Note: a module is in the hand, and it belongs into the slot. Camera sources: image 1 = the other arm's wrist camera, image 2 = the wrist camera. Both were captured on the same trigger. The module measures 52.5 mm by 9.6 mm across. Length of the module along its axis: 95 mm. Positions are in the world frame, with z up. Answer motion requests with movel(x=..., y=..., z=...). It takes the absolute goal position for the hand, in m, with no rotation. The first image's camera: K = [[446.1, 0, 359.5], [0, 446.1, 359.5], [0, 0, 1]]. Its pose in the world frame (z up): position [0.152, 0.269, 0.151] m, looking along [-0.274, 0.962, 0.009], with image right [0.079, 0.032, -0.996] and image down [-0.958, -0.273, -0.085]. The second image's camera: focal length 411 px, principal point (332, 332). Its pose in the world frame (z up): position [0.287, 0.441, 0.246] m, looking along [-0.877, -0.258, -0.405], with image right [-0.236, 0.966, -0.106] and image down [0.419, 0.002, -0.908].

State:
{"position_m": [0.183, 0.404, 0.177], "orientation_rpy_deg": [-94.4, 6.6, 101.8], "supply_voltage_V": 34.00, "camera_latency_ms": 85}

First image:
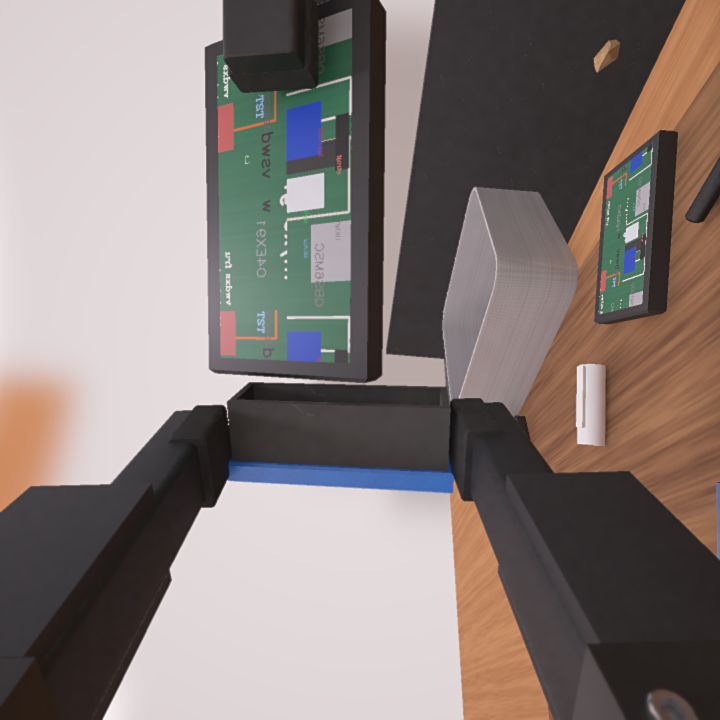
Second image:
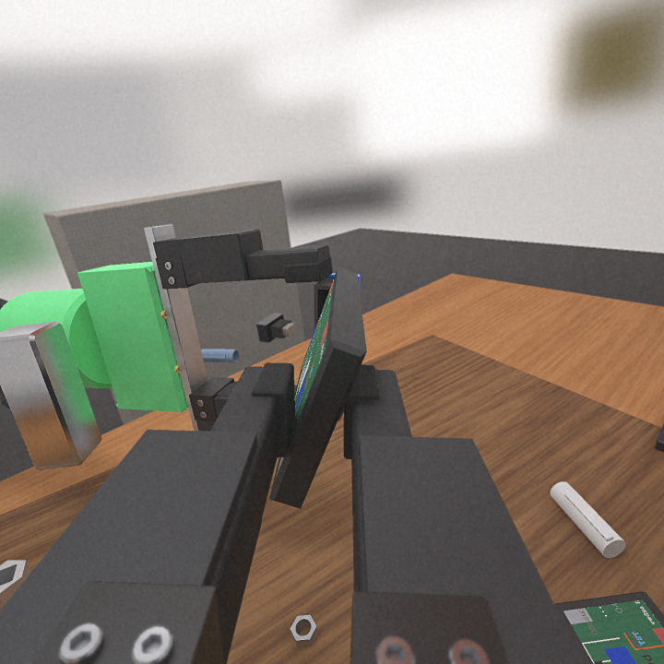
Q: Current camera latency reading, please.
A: 85 ms

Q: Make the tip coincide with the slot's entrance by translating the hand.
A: movel(x=0.180, y=0.403, z=0.163)
